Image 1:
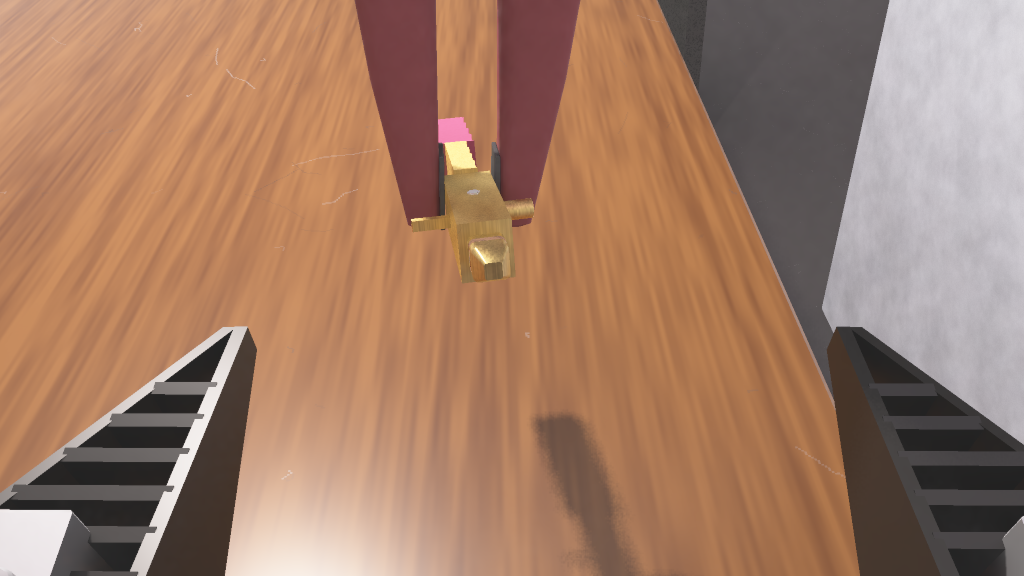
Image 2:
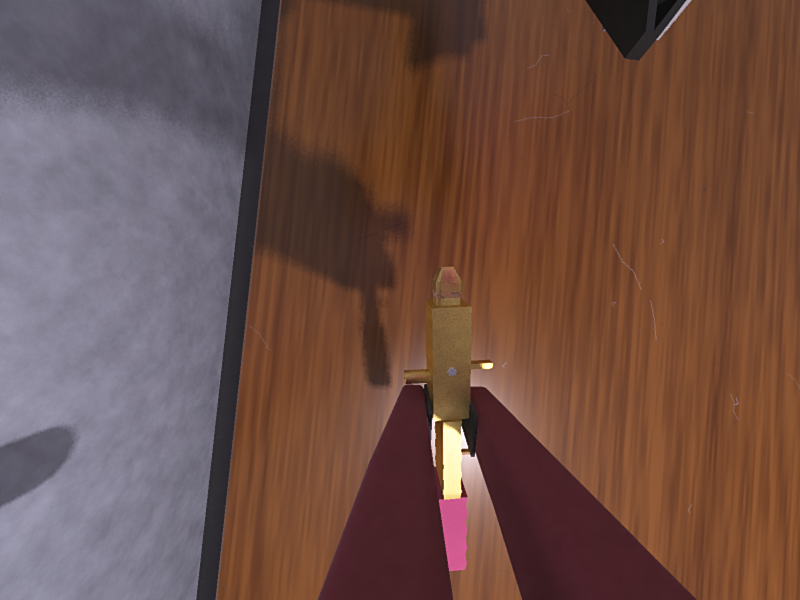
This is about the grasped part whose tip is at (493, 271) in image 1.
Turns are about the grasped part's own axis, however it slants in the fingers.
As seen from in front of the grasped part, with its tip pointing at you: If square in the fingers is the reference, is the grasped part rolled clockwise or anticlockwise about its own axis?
Anticlockwise
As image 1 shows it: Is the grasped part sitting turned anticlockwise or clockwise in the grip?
Anticlockwise
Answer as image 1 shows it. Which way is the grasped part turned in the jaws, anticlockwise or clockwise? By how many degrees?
Anticlockwise, 5°
